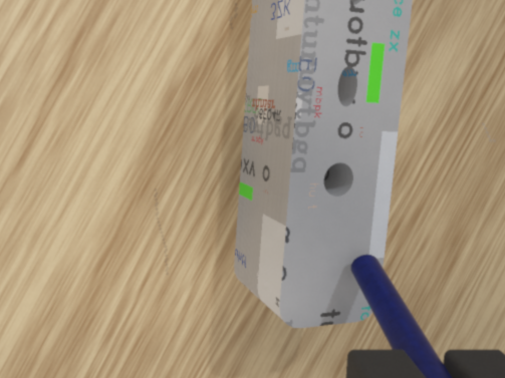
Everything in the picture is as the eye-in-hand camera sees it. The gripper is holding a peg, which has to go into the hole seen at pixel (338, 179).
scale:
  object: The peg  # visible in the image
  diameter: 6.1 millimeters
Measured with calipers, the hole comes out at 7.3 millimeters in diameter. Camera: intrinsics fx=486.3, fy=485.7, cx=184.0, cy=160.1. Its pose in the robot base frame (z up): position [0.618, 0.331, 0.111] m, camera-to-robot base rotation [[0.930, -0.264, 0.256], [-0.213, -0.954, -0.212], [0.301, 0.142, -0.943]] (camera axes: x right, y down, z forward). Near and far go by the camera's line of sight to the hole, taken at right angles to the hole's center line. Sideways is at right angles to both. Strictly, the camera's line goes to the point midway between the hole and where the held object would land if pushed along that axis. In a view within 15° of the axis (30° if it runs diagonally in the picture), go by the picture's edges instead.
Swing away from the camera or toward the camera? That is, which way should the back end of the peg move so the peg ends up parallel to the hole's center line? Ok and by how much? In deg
10° away
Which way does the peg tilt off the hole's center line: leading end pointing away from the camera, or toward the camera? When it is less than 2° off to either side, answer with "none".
away
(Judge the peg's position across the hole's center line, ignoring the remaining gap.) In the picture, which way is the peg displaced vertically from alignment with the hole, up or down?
Down
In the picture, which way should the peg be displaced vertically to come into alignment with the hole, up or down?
Up
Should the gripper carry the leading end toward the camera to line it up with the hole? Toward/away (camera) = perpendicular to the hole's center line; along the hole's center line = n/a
yes
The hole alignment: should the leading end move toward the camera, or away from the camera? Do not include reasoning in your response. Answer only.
toward
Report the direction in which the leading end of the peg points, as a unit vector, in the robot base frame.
[0.34, 0.18, -0.92]
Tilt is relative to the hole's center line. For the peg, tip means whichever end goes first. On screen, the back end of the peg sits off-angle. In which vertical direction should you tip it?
Up
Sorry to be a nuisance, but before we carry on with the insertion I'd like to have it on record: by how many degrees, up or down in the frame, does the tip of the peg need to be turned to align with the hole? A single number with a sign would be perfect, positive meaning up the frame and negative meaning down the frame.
-21°
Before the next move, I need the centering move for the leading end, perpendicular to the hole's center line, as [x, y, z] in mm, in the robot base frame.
[-1.5, 19.5, 0.0]
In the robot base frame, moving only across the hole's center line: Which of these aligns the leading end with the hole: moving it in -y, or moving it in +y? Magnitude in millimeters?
19.5 mm +y
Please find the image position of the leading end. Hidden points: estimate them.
[363, 264]
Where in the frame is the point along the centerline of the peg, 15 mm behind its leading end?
[390, 311]
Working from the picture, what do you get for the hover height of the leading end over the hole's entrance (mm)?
2.2
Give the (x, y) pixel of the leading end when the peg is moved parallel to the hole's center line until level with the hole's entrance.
[357, 260]
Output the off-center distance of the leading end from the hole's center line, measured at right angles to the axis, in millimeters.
19.6
